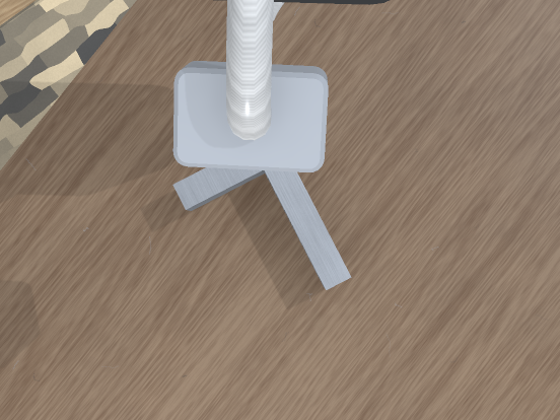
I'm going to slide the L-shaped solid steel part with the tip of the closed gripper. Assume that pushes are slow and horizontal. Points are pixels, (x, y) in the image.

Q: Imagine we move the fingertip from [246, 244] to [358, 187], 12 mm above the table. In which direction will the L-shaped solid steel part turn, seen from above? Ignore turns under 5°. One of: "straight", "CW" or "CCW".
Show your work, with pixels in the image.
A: In the image, it goes mostly right.
The center of mass is at [272, 199].
The push's line passes below the center of mass.
Pushing right, below the center of mass, turns it counterclockwise.
Answer: CCW
